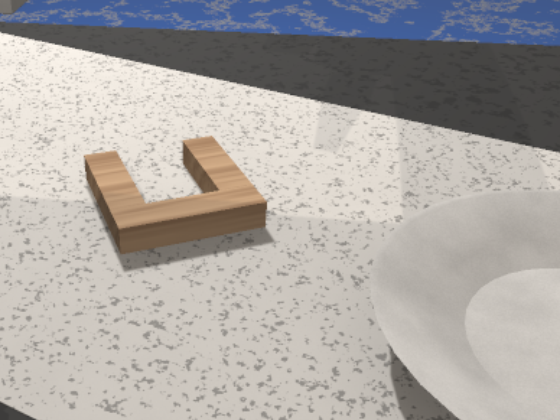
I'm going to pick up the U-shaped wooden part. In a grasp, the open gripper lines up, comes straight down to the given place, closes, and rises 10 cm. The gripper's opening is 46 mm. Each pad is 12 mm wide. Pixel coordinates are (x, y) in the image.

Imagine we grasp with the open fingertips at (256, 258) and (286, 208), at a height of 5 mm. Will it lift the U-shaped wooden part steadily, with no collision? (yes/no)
no
